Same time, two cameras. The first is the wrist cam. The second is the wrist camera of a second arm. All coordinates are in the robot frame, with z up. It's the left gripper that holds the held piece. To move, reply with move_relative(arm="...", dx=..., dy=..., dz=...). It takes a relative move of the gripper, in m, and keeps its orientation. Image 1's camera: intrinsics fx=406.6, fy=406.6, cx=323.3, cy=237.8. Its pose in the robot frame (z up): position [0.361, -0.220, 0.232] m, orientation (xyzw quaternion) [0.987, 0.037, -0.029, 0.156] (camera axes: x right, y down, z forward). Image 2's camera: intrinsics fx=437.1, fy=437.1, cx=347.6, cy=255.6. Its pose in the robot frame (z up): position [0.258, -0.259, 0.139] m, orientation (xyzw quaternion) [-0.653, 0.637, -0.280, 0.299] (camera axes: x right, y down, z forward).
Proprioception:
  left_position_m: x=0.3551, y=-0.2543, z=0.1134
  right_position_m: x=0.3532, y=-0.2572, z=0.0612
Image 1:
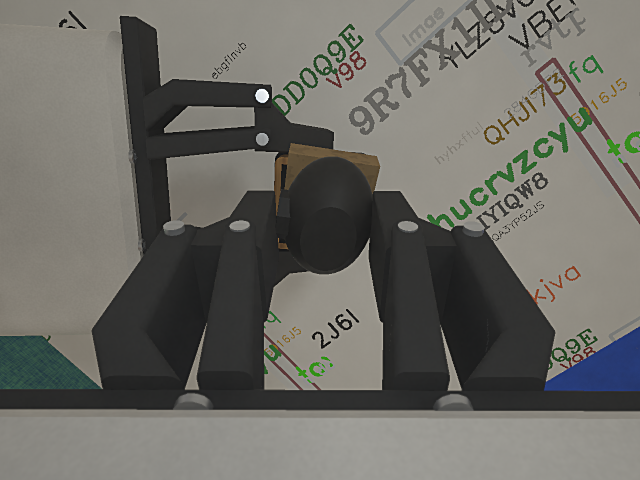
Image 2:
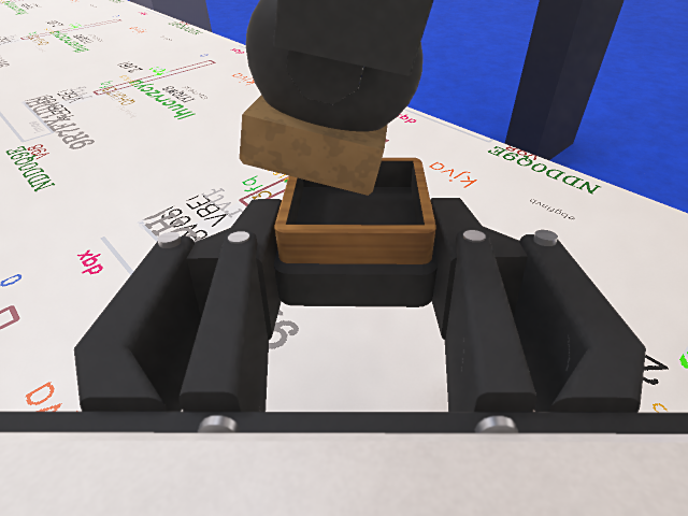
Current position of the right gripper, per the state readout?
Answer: x=0.3532, y=-0.2572, z=0.0612
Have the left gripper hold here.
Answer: move_relative(arm="left", dx=0.0000, dy=0.0000, dz=0.0000)
